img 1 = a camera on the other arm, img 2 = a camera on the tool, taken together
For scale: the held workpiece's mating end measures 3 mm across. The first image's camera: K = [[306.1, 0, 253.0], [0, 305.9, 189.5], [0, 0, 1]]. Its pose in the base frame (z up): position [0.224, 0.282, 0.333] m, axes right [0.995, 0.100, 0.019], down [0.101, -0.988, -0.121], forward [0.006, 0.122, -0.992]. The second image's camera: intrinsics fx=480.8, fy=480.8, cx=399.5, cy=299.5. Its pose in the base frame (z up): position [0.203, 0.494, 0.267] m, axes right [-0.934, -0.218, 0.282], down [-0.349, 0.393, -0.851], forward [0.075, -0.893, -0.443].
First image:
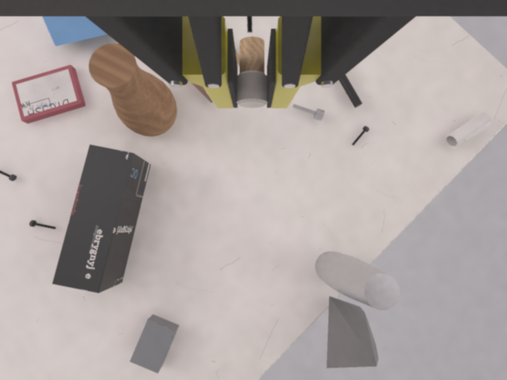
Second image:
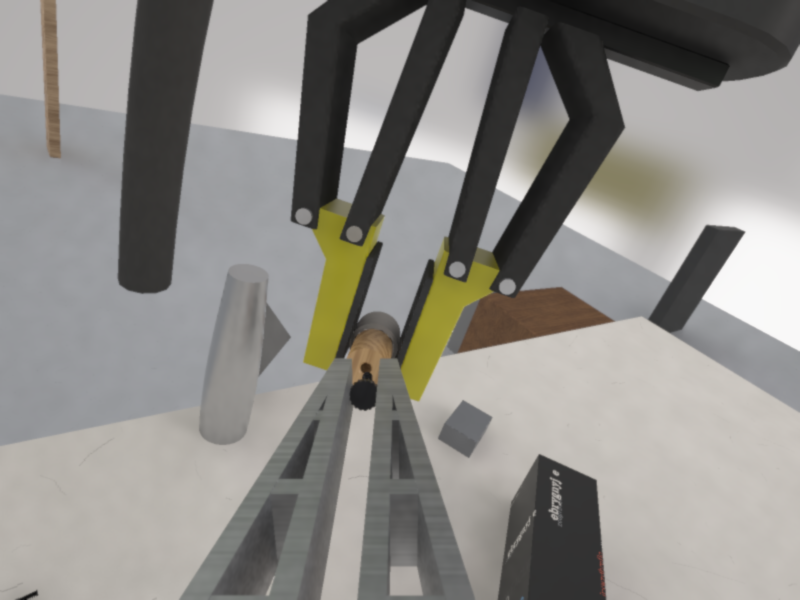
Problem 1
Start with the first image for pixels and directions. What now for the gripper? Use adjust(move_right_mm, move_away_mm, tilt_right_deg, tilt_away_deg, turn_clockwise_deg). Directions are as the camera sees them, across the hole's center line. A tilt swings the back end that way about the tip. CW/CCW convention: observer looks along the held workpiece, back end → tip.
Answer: adjust(1.2, 0.3, 1, 17, 0)

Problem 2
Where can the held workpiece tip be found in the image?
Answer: [249, 32]

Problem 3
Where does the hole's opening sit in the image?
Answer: [252, 42]

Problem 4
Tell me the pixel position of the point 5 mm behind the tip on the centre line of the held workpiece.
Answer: [249, 21]

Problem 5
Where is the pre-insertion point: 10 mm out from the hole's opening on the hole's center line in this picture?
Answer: [252, 22]

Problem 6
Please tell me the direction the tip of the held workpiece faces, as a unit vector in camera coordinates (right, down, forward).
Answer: [0.02, 0.94, 0.33]

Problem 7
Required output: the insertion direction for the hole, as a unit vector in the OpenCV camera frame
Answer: [0.00, 1.00, 0.04]

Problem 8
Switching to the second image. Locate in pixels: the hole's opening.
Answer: [365, 369]

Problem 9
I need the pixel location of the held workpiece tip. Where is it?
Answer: [367, 376]

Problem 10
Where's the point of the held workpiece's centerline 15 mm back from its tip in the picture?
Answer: [365, 386]

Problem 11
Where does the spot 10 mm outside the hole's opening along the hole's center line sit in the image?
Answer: [360, 384]

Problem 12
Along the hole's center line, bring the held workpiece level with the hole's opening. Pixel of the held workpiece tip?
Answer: [369, 369]

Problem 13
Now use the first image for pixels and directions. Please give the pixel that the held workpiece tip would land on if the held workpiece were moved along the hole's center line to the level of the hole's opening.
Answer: [249, 41]

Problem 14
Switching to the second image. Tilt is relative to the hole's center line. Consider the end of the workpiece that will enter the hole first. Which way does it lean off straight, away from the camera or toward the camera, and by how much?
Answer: Away from the camera, 17°

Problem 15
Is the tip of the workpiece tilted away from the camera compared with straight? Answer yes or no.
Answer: yes
